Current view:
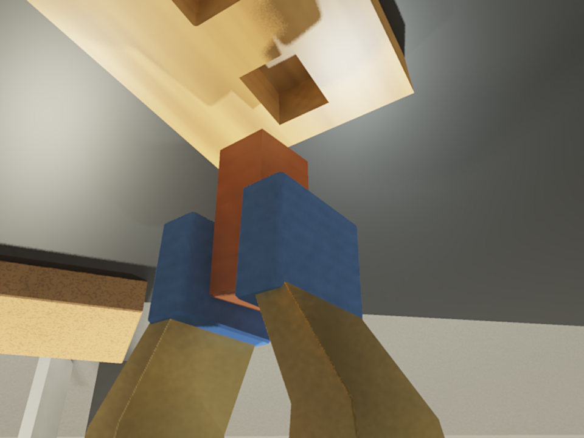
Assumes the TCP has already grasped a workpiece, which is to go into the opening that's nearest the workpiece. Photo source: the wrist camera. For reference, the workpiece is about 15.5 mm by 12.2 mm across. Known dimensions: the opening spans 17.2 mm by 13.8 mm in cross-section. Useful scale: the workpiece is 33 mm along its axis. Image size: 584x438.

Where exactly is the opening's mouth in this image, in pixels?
(285, 90)

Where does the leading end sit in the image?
(264, 154)

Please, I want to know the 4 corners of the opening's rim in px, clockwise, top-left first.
(238, 77), (292, 49), (329, 102), (279, 125)

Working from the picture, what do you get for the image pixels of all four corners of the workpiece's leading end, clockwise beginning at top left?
(222, 148), (262, 128), (305, 159), (267, 176)

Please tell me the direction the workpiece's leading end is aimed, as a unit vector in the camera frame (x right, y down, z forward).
[-0.01, -0.90, 0.44]

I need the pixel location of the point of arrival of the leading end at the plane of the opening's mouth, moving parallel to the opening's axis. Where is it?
(264, 108)

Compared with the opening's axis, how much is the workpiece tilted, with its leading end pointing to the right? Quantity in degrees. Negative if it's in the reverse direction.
+1

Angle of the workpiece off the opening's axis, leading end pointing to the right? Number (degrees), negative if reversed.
+1

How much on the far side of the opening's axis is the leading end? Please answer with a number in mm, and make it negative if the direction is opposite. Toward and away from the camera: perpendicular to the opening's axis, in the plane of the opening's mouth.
+5.5

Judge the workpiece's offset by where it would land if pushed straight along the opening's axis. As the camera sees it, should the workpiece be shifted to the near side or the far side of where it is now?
the near side

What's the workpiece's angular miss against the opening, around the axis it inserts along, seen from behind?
8 degrees counterclockwise

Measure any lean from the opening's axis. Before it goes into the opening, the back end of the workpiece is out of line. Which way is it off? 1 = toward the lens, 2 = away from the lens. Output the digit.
2

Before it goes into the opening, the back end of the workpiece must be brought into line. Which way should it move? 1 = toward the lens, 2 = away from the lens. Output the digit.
1
